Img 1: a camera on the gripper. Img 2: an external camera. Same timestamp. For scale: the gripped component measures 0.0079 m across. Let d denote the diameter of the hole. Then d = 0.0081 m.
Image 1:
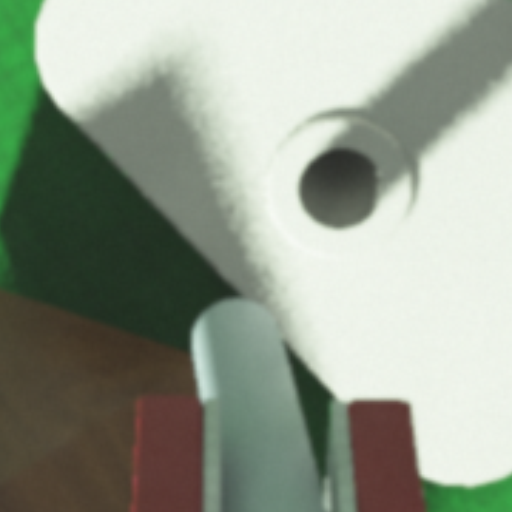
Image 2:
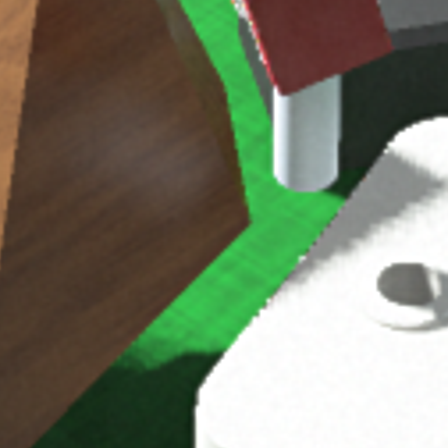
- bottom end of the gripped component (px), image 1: [236, 339]
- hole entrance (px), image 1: [340, 189]
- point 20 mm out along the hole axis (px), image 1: [355, 253]
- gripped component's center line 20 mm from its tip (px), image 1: [256, 432]
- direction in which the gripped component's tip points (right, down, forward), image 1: [-0.05, -0.34, 0.94]
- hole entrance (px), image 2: [408, 283]
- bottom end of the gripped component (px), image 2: [305, 168]
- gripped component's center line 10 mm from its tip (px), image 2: [306, 111]
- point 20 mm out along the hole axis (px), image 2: [415, 165]
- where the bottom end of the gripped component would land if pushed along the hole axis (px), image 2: [303, 247]
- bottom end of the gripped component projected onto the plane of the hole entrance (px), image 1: [233, 291]
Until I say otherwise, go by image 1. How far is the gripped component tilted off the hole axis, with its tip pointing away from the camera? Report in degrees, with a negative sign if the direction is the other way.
-3
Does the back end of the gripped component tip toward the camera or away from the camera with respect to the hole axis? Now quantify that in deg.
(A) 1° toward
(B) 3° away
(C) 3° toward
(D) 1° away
B
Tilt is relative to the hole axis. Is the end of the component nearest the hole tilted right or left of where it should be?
left
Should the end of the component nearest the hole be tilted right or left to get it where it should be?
right
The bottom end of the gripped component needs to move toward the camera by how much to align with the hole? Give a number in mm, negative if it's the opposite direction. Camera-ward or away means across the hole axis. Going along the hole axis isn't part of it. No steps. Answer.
9
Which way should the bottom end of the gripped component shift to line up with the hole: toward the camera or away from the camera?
toward
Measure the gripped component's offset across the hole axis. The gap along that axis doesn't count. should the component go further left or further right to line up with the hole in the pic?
further right
